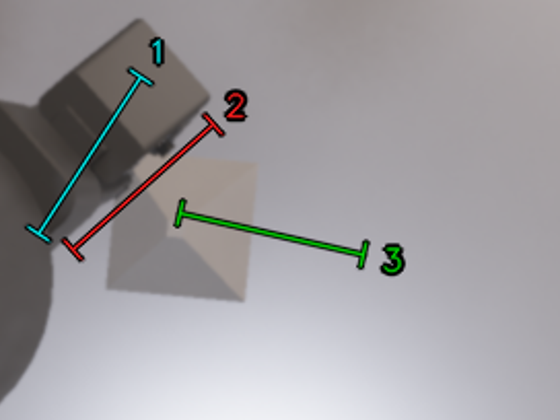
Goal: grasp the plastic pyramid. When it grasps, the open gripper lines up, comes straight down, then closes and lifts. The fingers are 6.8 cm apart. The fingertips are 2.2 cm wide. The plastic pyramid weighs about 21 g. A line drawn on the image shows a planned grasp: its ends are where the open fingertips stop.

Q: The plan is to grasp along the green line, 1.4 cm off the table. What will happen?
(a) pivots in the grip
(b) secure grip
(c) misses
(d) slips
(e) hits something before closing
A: e
